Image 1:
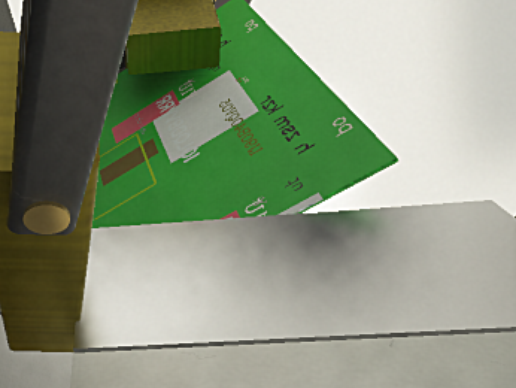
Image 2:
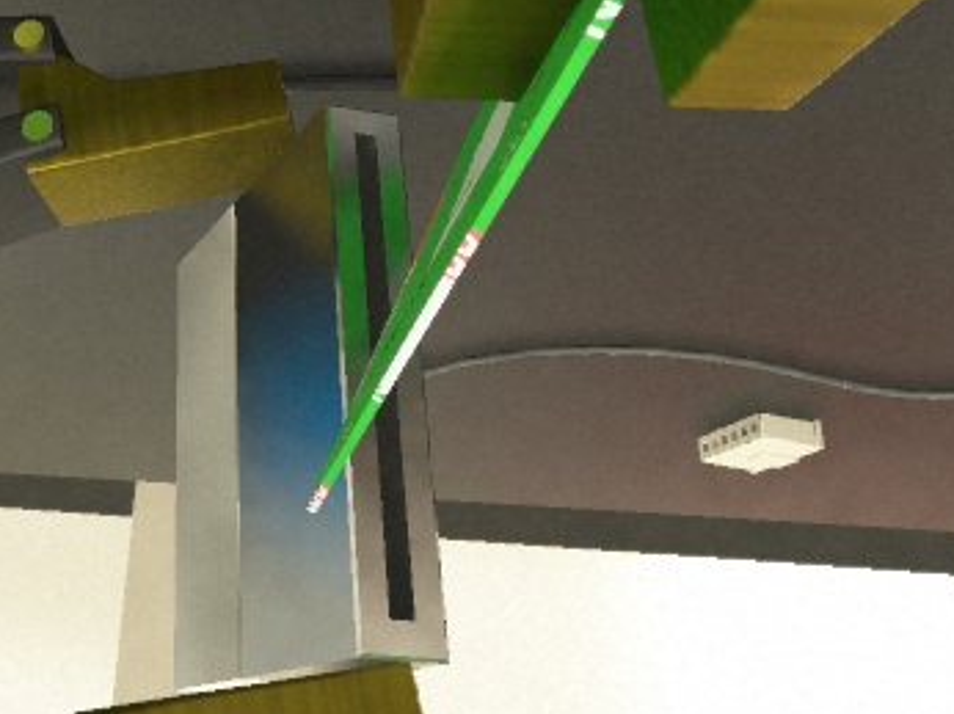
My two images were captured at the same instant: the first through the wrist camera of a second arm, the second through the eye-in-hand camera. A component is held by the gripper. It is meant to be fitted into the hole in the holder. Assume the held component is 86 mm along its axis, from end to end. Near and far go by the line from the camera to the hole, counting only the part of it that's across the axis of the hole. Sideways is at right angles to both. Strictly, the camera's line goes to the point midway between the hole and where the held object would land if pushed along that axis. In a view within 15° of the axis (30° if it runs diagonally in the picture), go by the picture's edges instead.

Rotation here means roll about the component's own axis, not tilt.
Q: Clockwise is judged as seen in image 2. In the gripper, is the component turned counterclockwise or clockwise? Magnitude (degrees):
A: clockwise, 27 degrees
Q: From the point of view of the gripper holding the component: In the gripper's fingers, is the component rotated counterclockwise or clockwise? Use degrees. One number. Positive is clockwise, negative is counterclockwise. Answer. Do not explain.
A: +27
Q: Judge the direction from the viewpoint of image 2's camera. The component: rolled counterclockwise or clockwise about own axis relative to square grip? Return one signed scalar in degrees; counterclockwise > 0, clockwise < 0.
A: -27
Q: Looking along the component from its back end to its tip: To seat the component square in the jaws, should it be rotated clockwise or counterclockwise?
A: counterclockwise
